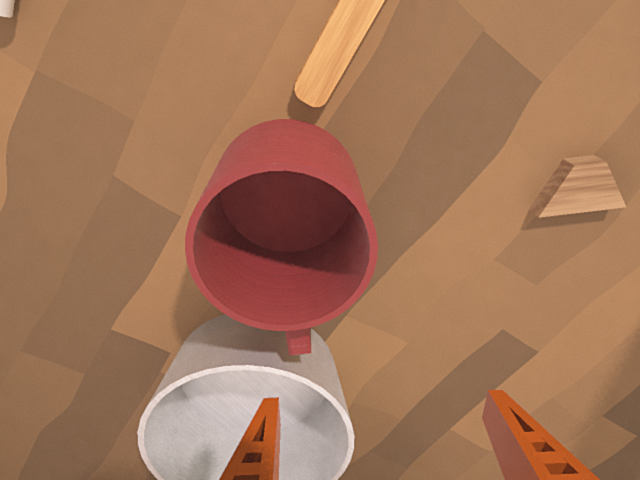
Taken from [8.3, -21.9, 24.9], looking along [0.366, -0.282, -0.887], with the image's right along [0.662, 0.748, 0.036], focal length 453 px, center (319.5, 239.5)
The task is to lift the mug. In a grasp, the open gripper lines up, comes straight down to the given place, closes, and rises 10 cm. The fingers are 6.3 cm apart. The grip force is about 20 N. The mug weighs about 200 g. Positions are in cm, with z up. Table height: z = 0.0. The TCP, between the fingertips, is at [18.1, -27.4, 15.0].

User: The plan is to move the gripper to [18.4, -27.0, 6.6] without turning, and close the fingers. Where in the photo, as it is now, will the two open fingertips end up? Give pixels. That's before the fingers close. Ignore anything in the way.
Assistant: [299, 267] and [432, 263]

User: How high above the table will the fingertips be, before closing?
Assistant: 6.6 cm

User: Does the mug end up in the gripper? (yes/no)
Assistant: yes

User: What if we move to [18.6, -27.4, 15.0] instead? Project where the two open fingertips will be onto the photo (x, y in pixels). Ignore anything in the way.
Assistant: [291, 417] and [492, 410]
